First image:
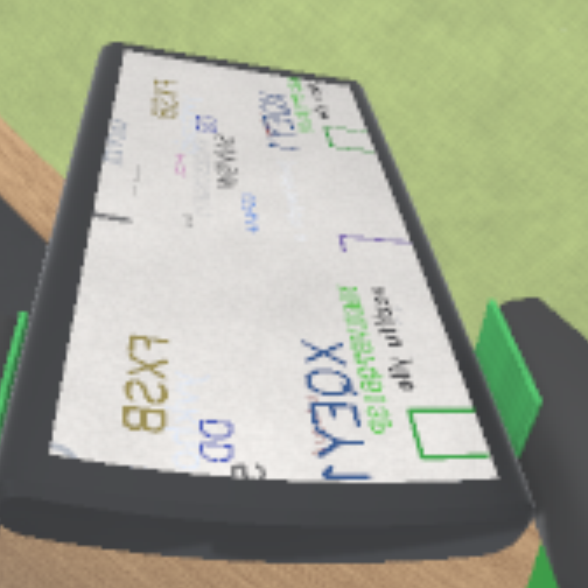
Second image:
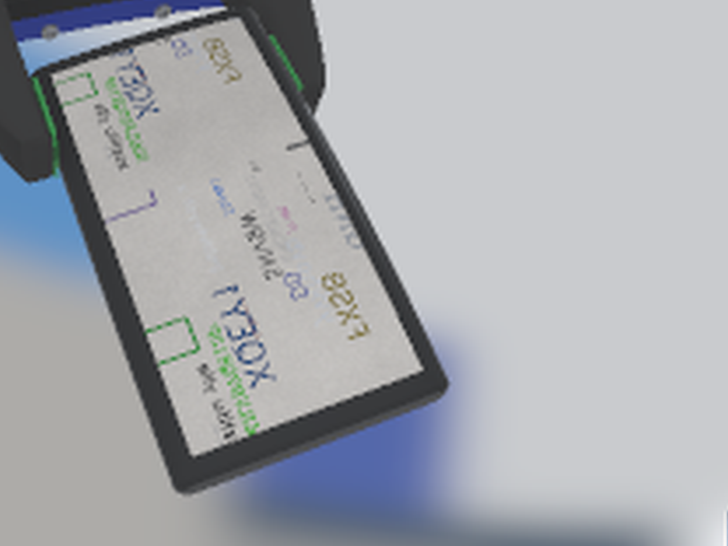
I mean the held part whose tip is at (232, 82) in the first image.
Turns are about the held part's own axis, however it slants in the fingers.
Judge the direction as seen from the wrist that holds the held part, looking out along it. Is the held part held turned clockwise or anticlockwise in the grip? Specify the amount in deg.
clockwise, 10.6°
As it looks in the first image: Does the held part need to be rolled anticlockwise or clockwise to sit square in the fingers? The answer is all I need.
anticlockwise
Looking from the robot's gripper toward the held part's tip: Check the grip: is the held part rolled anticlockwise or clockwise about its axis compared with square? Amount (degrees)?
clockwise, 10.6°
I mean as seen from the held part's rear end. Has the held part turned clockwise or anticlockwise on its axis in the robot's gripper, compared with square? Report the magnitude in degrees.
clockwise, 10.6°
